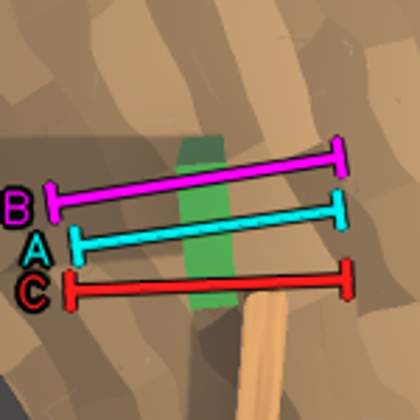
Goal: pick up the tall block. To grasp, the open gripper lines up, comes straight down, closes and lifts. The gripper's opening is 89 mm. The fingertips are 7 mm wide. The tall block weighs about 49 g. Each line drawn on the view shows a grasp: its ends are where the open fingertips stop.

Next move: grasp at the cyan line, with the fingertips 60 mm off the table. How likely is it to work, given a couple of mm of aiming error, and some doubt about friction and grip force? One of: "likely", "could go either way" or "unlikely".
likely
